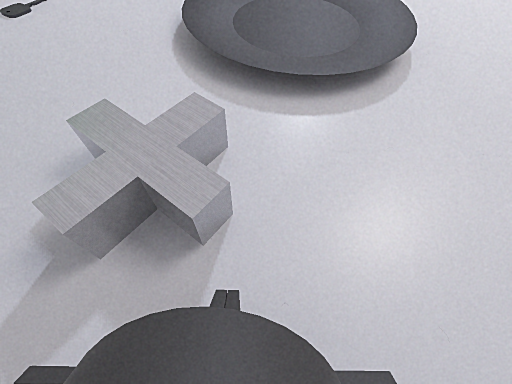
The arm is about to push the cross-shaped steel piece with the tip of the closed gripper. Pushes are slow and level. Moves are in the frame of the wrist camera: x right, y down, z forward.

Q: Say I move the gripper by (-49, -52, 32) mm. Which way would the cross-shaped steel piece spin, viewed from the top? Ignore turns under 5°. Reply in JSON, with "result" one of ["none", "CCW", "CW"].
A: {"result": "none"}

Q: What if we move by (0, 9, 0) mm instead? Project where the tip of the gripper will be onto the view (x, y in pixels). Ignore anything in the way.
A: (227, 320)

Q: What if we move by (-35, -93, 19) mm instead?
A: (165, 112)

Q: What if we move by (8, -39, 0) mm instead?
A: (244, 216)

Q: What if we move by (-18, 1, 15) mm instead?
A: (196, 290)
